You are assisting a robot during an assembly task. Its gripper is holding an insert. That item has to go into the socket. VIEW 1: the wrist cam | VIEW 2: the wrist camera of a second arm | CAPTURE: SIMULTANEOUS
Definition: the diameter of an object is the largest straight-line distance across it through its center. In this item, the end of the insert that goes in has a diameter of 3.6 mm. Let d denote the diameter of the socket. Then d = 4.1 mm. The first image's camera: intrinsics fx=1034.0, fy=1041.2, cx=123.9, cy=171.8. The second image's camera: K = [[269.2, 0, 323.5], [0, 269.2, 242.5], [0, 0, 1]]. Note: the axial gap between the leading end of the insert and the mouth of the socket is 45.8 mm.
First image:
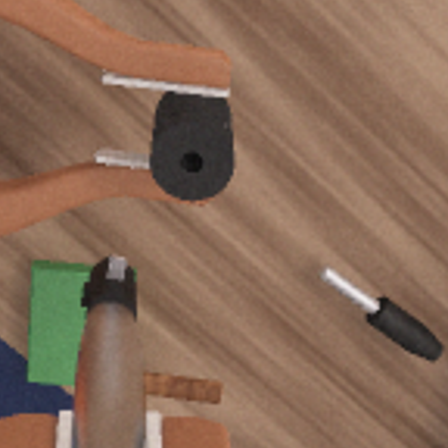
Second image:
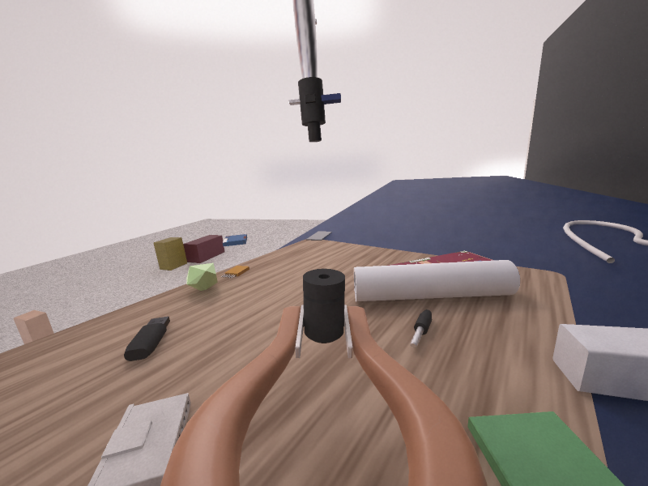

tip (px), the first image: (112, 266)
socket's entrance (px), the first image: (192, 162)
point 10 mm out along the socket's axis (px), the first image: (191, 185)
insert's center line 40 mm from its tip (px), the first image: (109, 424)
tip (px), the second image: (315, 141)
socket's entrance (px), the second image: (323, 276)
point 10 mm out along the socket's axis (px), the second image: (323, 250)
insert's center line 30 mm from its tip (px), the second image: (304, 18)
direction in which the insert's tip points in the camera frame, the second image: [0.08, 0.97, 0.21]
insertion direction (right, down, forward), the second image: [0.00, 0.96, 0.27]
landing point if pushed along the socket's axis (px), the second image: (316, 289)
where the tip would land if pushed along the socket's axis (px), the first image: (131, 143)
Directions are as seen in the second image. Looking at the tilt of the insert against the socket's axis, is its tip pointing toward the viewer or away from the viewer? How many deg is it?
toward, 4 degrees
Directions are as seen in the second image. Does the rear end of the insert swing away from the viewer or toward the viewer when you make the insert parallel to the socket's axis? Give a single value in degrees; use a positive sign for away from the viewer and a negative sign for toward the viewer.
-4
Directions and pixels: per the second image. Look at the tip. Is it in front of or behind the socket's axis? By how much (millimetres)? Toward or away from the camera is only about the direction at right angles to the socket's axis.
in front, 11.3 mm
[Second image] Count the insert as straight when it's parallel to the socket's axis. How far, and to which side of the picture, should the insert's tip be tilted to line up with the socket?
5° to the left
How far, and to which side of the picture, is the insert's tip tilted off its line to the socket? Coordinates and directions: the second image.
5° to the right
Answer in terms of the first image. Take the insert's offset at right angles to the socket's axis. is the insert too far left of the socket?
yes
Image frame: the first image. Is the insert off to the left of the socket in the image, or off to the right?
It's off to the left.
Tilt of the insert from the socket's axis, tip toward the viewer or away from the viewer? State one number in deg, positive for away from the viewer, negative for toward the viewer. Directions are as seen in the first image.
+5
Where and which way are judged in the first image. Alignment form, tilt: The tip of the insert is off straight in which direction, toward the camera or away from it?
The tip is off straight by 5° away from the camera.
